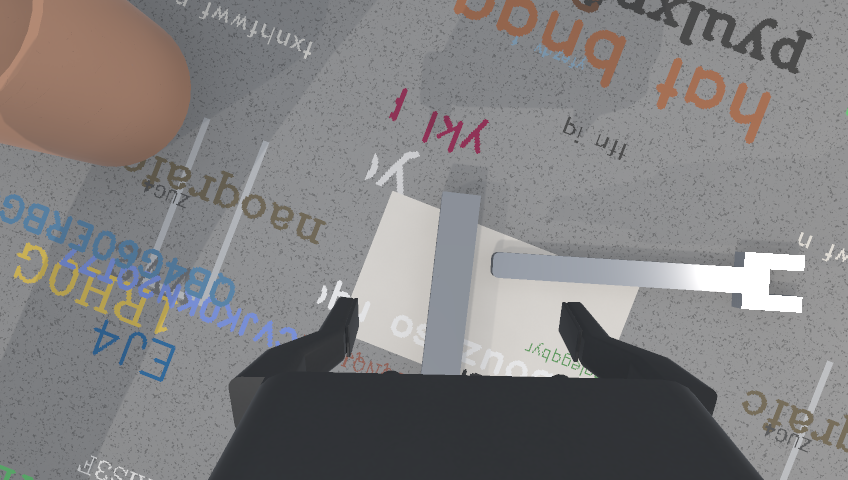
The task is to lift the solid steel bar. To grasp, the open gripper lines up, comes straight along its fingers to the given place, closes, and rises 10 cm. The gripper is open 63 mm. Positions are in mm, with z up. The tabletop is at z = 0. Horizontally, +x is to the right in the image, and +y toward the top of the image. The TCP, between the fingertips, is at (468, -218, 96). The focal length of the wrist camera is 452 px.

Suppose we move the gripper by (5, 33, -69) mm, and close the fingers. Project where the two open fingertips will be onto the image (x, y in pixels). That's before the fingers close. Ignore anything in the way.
(393, 216) and (528, 219)

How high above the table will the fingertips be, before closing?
26 mm

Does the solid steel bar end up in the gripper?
No
